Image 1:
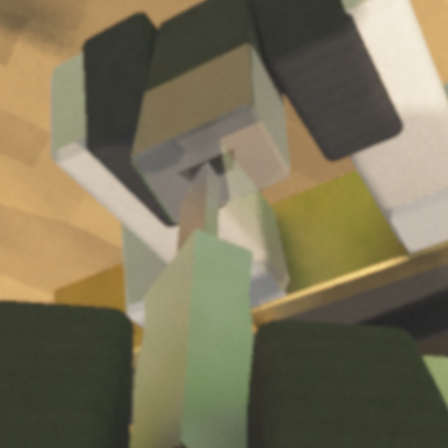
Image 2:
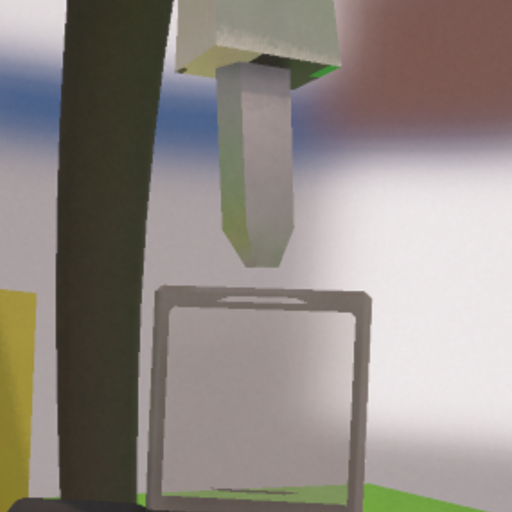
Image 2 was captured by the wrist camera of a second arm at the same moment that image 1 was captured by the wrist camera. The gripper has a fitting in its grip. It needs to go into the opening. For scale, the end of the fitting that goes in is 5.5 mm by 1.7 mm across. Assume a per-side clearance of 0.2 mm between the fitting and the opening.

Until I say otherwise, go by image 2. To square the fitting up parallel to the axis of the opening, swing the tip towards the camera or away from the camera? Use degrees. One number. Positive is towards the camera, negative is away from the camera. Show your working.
Tip at (264, 267)
10 mm back along its center line: (259, 111)
If it were straight, that would be at (271, 118)
The difference has a component of 8.6 px towards the camera
At about 6.33 px/mm, that's 8.6 / 6.33 = 1.4 mm
Its back end leans asin(1.4 / 10) = 8° that way, so its tip points away from the camera
So: 8

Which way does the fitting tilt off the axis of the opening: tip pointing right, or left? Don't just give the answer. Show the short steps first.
Tip at (264, 267)
10 mm back along its center line: (259, 111)
If it were straight, that would be at (271, 118)
The difference has a component of 11.9 px left
At about 15.11 px/mm, that's 11.9 / 15.11 = 0.8 mm
Its back end leans asin(0.8 / 10) = 5° that way, so its tip points right
So: Right

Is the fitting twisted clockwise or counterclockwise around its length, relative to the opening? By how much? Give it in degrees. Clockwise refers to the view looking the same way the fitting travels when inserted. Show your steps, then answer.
Across its tip, its midline runs from (249, 267) to (279, 267)
Matched to the opening, that would run from (246, 268) to (283, 266)
So it's rolled about 34° counterclockwise
So: 34° counterclockwise

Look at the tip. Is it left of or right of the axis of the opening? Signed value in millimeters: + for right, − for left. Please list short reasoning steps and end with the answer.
Tip at (264, 267), opening at (262, 299)
Gap along the axis ≈ 2.4 mm
Pushed straight in, it lands at (263, 303)
Its miss has a component of 1.1 px right
Scale that way ≈ 15.09 px/mm
Offset = 1.1 / 15.09 = 0.1 mm
So: 0.1

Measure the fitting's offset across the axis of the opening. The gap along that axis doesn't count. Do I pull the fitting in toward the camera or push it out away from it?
Pull it in toward the camera, 1.4 mm.
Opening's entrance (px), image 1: (210, 169)
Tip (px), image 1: (203, 171)
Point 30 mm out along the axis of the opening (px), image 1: (196, 415)
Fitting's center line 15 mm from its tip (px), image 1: (195, 297)
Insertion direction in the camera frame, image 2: [-0.04, 1.00, 0.01]
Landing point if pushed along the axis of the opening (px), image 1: (204, 158)
